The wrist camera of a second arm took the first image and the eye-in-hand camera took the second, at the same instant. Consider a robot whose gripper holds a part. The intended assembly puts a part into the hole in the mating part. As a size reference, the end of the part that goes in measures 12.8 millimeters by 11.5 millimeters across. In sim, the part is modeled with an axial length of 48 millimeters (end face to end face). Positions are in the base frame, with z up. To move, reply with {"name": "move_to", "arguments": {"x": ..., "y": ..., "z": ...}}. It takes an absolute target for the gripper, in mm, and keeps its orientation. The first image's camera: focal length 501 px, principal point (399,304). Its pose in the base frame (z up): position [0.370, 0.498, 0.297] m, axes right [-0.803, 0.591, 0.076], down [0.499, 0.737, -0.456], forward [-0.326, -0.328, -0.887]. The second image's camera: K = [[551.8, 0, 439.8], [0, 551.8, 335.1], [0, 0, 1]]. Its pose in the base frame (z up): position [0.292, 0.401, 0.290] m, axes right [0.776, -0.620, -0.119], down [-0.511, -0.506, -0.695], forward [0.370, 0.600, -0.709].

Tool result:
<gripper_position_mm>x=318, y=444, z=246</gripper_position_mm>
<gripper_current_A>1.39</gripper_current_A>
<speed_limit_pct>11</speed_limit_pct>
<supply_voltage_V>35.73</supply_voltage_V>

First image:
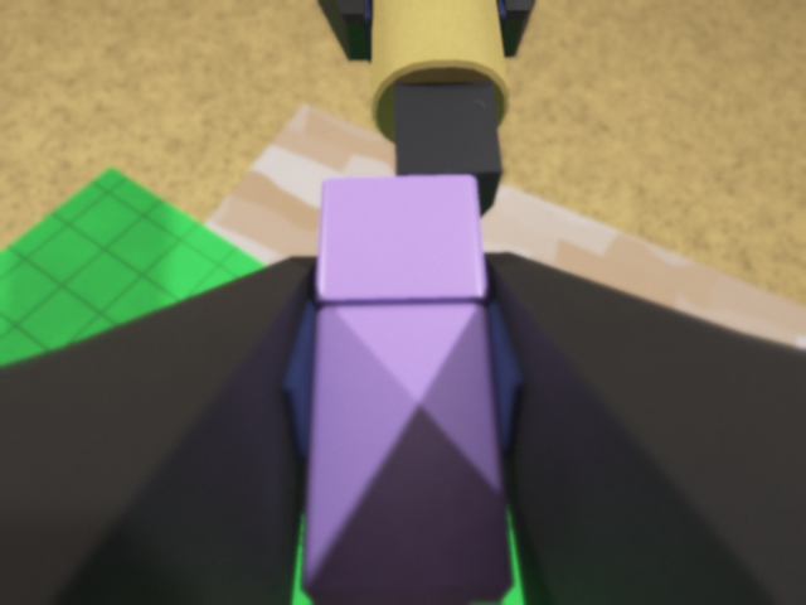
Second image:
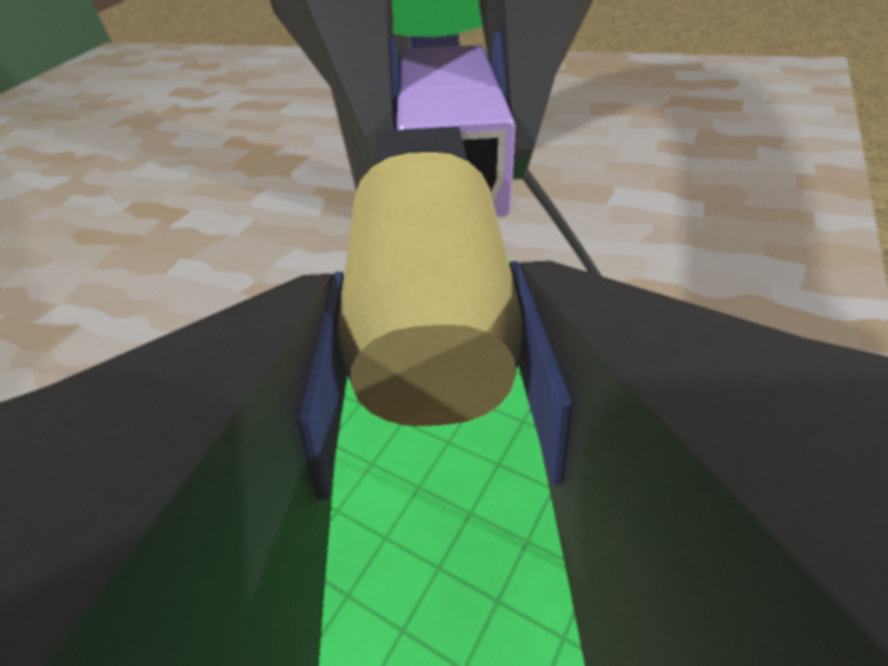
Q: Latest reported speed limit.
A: 11%

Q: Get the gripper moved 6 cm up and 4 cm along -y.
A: {"name": "move_to", "arguments": {"x": 318, "y": 404, "z": 306}}
